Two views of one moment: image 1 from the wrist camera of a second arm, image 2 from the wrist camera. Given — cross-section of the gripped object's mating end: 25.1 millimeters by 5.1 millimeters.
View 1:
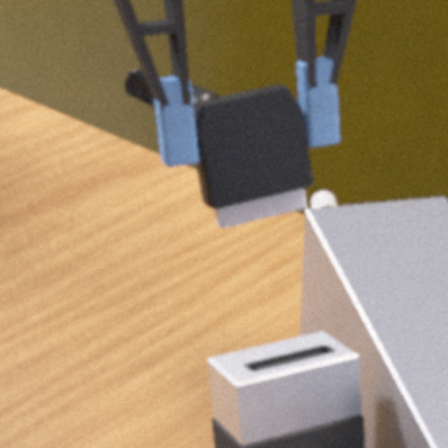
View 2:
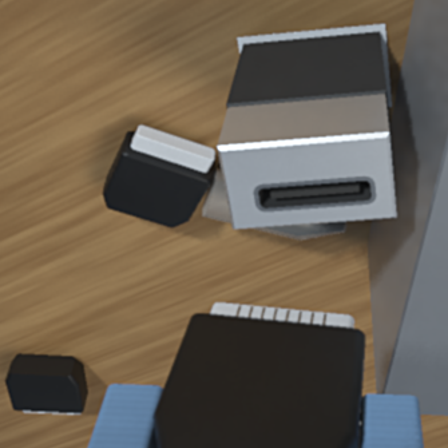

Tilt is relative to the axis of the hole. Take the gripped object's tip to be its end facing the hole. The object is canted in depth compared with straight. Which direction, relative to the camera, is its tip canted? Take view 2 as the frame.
Away from the camera
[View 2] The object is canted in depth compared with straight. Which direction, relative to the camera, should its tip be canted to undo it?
Toward the camera
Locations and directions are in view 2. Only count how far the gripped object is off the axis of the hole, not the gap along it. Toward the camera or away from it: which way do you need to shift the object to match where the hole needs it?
Away
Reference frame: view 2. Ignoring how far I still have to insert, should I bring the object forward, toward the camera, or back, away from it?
I should bring it back.
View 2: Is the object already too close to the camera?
Yes
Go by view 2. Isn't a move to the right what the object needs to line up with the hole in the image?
Yes
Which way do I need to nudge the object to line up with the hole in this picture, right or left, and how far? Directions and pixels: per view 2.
Right, 4.4 mm
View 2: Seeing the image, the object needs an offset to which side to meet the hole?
The right
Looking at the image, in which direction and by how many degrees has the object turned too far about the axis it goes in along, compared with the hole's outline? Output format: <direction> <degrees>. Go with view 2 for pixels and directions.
clockwise 7
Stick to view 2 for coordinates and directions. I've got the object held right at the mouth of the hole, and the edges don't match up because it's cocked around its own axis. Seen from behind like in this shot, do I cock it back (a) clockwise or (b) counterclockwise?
b
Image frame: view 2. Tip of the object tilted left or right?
Right
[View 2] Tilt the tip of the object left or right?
Left
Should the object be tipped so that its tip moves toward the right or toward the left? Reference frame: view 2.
Its tip should move toward the left.
